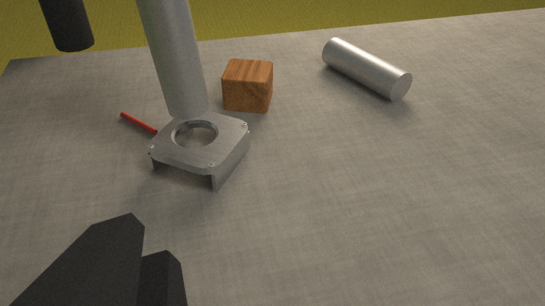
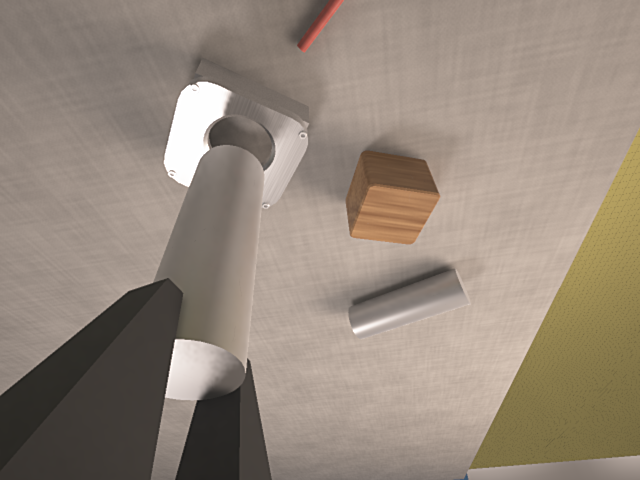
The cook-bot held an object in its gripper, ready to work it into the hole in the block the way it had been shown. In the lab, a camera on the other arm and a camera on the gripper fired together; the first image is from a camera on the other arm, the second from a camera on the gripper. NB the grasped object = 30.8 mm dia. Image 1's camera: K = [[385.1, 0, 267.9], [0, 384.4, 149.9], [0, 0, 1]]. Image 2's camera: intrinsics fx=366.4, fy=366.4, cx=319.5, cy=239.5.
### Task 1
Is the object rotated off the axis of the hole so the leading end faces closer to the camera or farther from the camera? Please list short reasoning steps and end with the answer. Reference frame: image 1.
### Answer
Leading end at (189, 107)
50 mm back along its center line: (173, 43)
If it were straight, that would be at (179, 43)
The difference has a component of 1.3 px farther from the camera
At about 0.64 px/mm, that's 1.3 / 0.64 = 2.0 mm
Its tail end leans asin(2.0 / 50) = 2° that way, so its leading end points closer to the camera
Answer: Closer

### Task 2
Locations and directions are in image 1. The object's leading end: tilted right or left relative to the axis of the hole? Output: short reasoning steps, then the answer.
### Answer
Leading end at (189, 107)
50 mm back along its center line: (173, 43)
If it were straight, that would be at (179, 43)
The difference has a component of 6.6 px left
At about 1.56 px/mm, that's 6.6 / 1.56 = 4.2 mm
Its tail end leans asin(4.2 / 50) = 5° that way, so its leading end points right
Answer: Right

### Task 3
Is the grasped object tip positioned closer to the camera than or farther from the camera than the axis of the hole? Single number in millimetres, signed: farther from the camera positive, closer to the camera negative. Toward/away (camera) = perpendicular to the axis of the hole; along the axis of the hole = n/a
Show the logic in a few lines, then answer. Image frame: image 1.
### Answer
Image 1: leading end at (189, 107), hole at (195, 133)
Image 2: leading end at (230, 175), hole at (239, 148)
Let g be the gap along the axis, d the offset away from image 1's camera, and s the offset to the right in image 1
s ≈ -1.2 mm
In image 1 it looks 19.3 mm out along the axis: 0.8 g + 0.6 d = 19.3
In image 2 it looks -1.3 mm across the axis (right is positive): 0.88 d + 0.48 s = -1.3
Solving: g = 24.7 mm, d = -0.8 mm
Answer: -0.8
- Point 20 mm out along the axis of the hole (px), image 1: (191, 112)
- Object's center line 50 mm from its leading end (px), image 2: (214, 248)
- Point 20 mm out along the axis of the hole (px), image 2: (234, 171)
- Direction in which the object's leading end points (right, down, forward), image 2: [-0.06, -0.66, 0.75]
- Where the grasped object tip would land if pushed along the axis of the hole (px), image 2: (237, 146)
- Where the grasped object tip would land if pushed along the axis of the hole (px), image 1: (193, 134)

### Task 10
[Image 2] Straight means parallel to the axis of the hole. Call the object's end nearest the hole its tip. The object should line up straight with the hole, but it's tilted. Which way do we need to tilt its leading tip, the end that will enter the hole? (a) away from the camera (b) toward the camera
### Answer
b
